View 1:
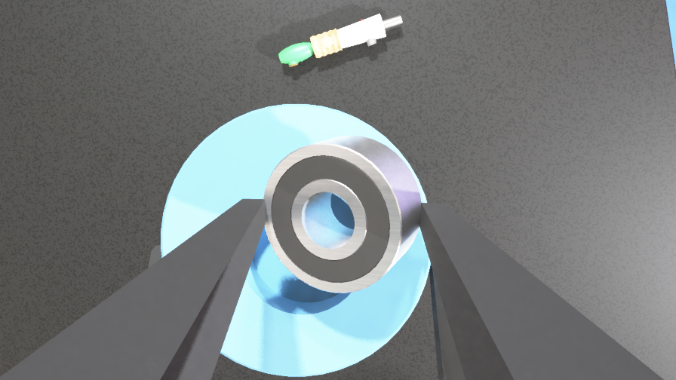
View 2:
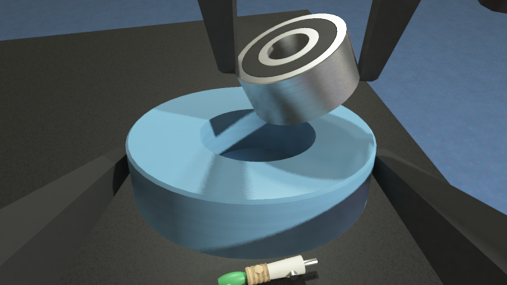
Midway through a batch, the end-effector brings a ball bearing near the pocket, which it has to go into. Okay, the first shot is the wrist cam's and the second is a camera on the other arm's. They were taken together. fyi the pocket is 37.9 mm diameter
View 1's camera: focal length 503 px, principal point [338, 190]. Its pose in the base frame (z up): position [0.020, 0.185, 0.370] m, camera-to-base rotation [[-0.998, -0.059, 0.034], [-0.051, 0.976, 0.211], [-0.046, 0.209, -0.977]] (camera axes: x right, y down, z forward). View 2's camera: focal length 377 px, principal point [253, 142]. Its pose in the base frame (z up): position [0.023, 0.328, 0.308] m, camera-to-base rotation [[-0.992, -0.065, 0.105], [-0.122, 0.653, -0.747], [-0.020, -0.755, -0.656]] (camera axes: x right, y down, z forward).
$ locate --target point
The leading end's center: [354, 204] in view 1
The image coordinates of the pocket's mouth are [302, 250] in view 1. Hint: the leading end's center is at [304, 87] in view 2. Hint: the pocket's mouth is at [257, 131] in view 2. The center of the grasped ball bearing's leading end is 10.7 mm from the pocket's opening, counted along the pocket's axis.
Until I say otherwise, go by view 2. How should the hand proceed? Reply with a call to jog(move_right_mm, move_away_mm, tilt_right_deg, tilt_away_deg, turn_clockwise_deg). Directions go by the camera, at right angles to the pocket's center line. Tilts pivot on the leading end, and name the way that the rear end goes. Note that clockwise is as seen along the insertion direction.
jog(-14.9, -13.9, 23, 14, 0)
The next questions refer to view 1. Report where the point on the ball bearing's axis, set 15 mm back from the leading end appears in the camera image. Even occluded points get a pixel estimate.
[330, 218]
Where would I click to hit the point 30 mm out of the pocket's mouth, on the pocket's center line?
[289, 264]
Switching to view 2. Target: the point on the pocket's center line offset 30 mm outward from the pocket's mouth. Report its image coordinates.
[258, 39]
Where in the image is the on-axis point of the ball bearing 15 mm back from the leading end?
[289, 50]
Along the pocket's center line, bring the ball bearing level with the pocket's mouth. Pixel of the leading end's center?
[302, 116]
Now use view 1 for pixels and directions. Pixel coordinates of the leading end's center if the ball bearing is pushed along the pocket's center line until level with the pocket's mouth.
[354, 203]
